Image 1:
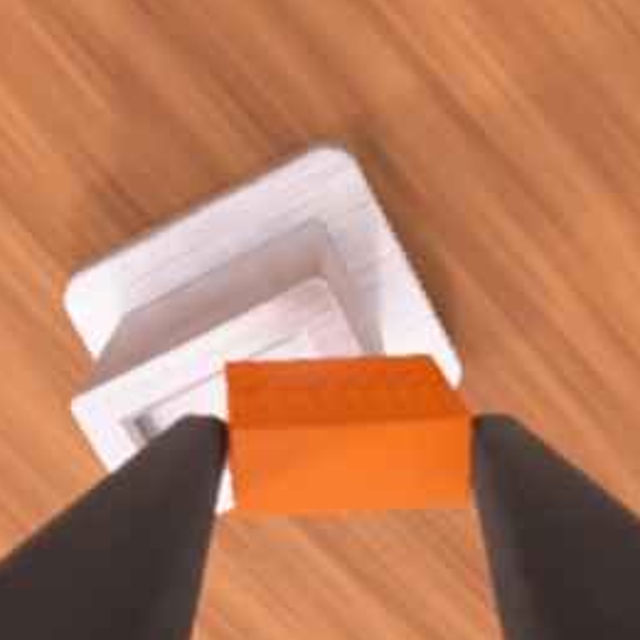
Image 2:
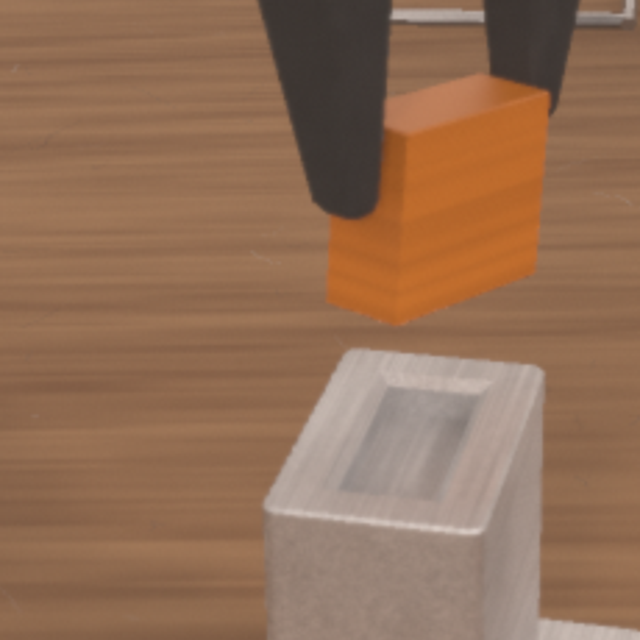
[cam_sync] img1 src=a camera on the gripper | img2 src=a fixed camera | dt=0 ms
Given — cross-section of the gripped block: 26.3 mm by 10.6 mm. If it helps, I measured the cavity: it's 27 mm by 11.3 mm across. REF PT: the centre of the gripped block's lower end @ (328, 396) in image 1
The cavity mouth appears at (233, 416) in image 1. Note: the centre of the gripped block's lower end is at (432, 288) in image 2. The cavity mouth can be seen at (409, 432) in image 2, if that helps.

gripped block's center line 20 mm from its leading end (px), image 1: (349, 458)
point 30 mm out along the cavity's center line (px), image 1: (215, 512)
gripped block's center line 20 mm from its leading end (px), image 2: (443, 127)
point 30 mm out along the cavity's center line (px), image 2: (408, 193)
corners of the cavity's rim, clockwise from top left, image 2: (388, 376), (480, 384), (433, 495), (334, 484)
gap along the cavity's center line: 11 mm
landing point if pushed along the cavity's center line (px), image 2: (432, 374)
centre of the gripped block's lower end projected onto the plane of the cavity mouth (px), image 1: (327, 367)
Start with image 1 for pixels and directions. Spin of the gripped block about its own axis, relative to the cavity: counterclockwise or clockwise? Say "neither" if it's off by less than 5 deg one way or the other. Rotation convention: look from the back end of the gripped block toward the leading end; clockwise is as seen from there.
clockwise
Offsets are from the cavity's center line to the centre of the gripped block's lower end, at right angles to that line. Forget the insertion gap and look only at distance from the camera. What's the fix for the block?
Move it away from the camera.
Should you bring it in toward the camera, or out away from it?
Out away from it
